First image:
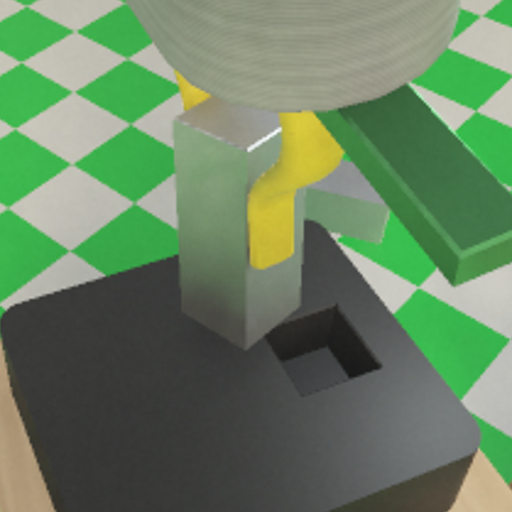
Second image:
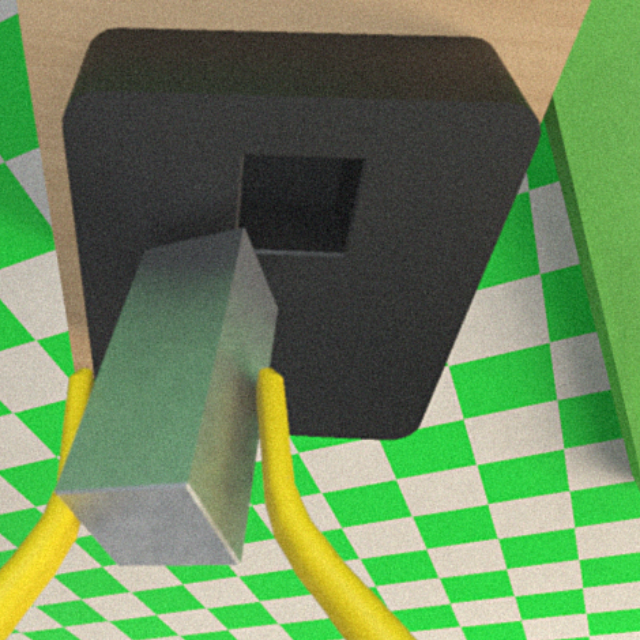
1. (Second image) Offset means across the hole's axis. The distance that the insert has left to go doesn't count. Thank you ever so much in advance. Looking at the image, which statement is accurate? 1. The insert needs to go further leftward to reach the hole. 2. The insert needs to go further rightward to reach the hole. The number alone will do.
2

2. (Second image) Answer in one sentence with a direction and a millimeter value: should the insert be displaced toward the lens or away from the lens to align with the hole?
It should be displaced 11.1 mm toward the lens.

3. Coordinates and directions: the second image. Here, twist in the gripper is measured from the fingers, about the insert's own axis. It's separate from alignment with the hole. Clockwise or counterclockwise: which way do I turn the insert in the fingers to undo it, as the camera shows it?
clockwise

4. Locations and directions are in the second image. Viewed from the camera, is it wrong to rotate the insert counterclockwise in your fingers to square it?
Yes

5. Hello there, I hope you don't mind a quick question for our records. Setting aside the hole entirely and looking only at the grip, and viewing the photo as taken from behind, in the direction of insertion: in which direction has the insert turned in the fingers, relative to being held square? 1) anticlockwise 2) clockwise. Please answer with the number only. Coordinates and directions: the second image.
1

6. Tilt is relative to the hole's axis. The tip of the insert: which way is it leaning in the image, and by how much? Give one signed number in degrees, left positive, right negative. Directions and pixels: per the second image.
-7.8°

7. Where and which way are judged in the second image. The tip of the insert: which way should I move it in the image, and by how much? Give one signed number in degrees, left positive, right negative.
7.8°

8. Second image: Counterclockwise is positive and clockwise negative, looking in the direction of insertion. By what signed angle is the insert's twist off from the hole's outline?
+23.3°
